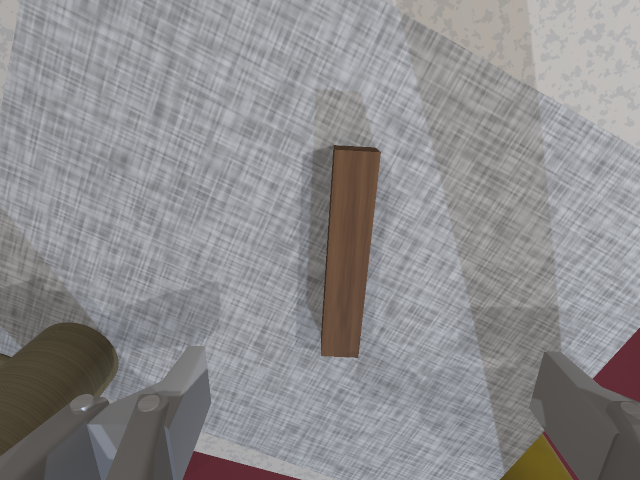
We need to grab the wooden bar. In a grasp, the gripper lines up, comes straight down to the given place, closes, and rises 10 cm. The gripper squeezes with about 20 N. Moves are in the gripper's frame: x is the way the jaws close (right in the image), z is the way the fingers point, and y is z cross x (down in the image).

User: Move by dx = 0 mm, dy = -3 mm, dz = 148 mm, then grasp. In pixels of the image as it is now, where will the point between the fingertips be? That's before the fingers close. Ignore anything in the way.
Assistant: (344, 221)

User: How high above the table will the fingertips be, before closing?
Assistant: 10 mm

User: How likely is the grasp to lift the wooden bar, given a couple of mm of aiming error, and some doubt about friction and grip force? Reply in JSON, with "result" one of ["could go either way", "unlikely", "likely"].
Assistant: {"result": "likely"}
